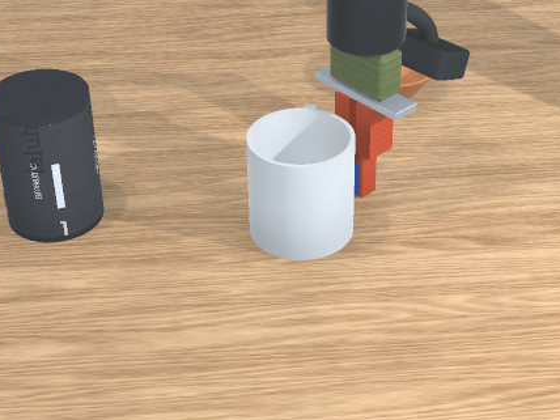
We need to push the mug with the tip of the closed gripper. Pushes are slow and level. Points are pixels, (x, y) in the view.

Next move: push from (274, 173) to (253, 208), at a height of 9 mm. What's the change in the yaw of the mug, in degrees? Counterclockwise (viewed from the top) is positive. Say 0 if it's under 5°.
39
